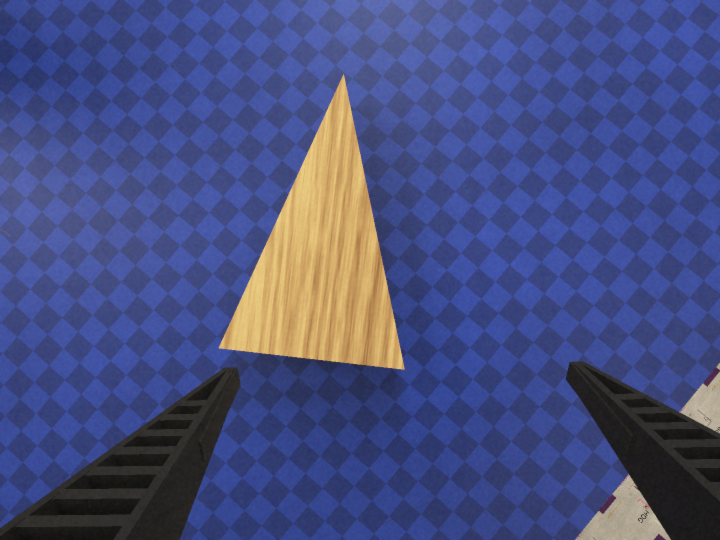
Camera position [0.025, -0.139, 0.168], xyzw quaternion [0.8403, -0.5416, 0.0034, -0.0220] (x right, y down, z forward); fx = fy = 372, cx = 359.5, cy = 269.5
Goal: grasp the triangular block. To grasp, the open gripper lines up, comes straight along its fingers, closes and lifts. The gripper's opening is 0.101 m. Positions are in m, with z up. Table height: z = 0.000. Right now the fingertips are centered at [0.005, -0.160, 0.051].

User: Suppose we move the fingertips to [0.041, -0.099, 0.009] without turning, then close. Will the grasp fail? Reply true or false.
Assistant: false

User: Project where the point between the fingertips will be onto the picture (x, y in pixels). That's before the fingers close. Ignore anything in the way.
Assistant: [298, 213]

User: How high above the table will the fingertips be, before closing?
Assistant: 0.009 m

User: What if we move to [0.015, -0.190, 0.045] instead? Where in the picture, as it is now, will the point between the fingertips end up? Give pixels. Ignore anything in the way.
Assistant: [499, 378]

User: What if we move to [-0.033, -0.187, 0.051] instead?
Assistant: [432, 525]

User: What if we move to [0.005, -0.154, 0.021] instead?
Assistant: [380, 348]

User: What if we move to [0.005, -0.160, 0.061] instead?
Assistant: [405, 381]

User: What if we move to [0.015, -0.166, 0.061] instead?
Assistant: [438, 358]

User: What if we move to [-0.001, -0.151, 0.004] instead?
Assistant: [367, 350]

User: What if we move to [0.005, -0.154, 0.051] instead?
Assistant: [383, 364]
